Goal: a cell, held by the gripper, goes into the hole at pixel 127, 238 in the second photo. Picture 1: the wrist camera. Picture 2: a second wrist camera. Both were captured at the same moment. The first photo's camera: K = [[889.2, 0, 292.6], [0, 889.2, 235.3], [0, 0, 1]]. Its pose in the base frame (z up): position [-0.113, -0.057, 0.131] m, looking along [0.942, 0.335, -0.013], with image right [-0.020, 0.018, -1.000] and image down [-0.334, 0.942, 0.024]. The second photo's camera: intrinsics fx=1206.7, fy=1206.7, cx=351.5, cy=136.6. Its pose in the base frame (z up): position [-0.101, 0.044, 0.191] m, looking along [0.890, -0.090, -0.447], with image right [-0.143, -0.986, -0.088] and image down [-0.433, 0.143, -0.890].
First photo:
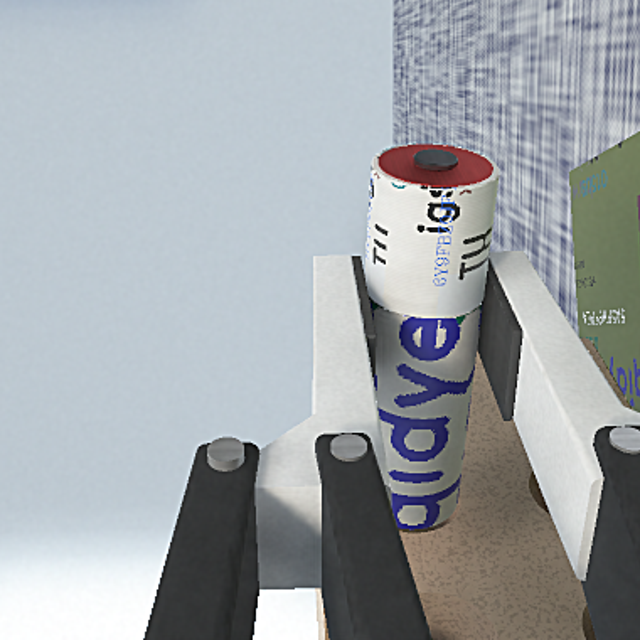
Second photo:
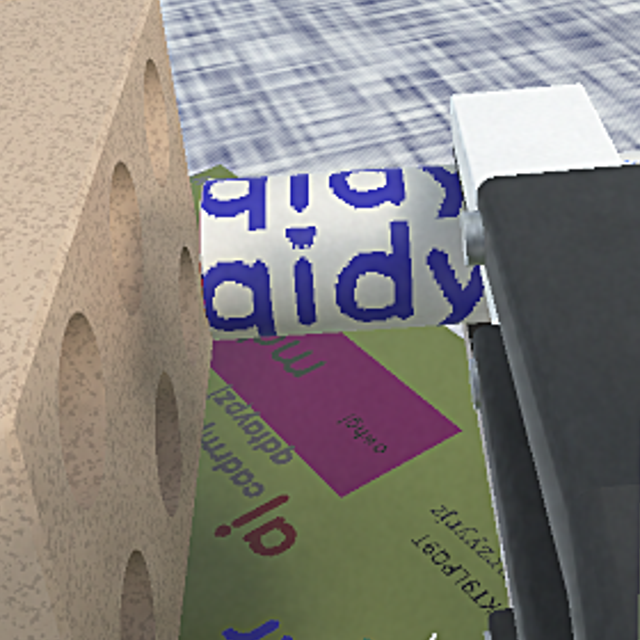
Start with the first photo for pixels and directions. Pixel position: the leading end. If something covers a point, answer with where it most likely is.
[404, 492]
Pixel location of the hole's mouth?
[409, 495]
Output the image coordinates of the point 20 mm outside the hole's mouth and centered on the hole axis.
[413, 422]
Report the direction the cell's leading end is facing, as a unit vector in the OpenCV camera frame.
[-0.02, 0.90, 0.44]
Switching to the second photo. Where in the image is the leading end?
[208, 259]
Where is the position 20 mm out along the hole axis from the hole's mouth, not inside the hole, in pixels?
[266, 225]
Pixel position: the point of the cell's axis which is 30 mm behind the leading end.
[436, 244]
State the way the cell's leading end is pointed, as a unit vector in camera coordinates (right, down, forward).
[-1.00, 0.07, -0.01]
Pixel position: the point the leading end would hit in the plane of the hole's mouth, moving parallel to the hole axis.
[109, 269]
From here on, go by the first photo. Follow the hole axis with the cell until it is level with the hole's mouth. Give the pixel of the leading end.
[402, 541]
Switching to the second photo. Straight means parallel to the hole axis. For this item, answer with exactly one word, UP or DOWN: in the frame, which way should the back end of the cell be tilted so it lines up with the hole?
UP
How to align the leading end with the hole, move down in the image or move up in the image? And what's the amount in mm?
Up, 4 mm
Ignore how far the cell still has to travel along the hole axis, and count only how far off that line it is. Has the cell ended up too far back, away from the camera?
No
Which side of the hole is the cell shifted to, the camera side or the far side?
The camera side, 13 mm.
